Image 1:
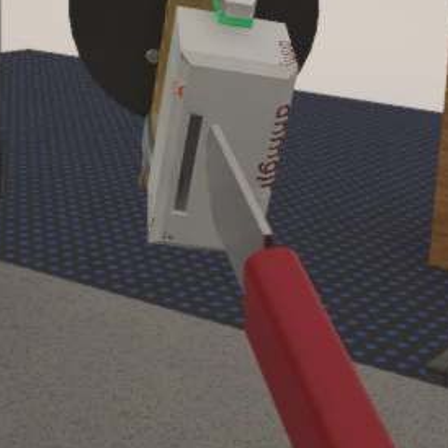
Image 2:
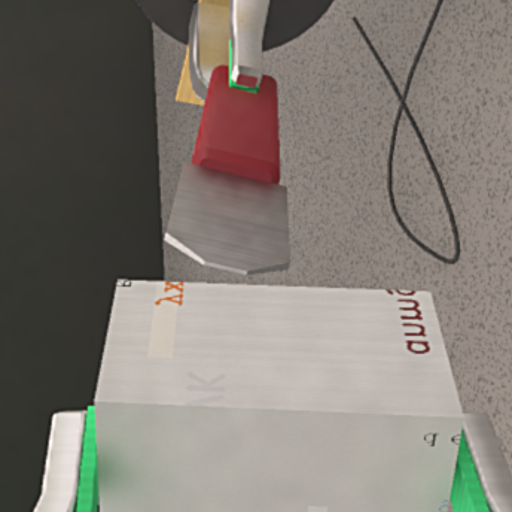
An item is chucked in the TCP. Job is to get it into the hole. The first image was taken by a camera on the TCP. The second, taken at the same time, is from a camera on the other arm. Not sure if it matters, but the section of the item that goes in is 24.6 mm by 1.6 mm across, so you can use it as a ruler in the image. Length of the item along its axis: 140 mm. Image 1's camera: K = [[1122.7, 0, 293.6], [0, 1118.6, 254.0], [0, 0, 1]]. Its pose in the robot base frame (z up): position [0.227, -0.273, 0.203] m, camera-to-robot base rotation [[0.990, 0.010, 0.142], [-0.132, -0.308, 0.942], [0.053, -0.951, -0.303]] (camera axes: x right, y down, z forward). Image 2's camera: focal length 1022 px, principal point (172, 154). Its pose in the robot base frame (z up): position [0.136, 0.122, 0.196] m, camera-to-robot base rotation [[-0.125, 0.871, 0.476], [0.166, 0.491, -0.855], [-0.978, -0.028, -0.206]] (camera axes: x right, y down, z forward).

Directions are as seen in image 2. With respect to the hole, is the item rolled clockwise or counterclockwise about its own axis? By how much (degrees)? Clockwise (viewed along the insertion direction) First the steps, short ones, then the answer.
Across its leading end, its midline runs from (204, 263) to (247, 273)
Matched to the hole, that would run from (203, 267) to (247, 269)
So it's rolled about 12° counterclockwise
So: 12 degrees counterclockwise
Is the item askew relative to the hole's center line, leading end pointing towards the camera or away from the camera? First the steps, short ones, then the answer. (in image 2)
Leading end at (225, 268)
50 mm back along its center line: (234, 179)
If it were straight, that would be at (229, 143)
The difference has a component of 34.3 px away from the camera
At about 3.83 px/mm, that's 34.3 / 3.83 = 9.0 mm
Its rear end leans asin(9.0 / 50) = 10° that way, so its leading end points towards the camera
So: Towards
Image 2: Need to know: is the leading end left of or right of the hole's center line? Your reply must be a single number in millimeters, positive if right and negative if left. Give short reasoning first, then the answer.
Leading end at (225, 268), hole at (281, 307)
Gap along the axis ≈ 14.4 mm
Pushed straight in, it lands at (224, 315)
Its miss has a component of 57.7 px left
Scale that way ≈ 5.83 px/mm
Offset = 57.7 / 5.83 = 9.9 mm
So: -9.9
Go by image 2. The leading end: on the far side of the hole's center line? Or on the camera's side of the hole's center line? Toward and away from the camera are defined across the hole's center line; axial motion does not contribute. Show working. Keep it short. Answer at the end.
Image 2: leading end at (225, 268), hole at (281, 307)
Image 1: leading end at (207, 157), hole at (188, 165)
Let g be the gap along the axis, d the offset away from image 2's camera, and s the offset to the right in image 2
s ≈ -9.9 mm
In image 2 it looks 7.4 mm out along the axis: 0.6 g - 0.8 d - 0.04 s = 7.4
In image 1 it looks 4.5 mm across the axis (right is positive): 0.96 d - 0.27 s = 4.5
Solving: g = 14.2 mm, d = 1.9 mm
So: Far side
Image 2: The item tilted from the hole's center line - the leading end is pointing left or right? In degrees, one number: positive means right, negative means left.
-1
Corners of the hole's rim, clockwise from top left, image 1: (190, 115), (203, 117), (185, 213), (173, 211)
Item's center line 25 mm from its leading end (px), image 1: (234, 215)
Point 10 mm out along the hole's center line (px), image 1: (189, 185)
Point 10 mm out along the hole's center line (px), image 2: (280, 273)
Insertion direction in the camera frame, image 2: [-0.07, 0.47, -0.88]
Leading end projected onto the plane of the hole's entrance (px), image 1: (204, 129)
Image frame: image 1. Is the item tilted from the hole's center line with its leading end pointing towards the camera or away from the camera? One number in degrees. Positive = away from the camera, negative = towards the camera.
-4
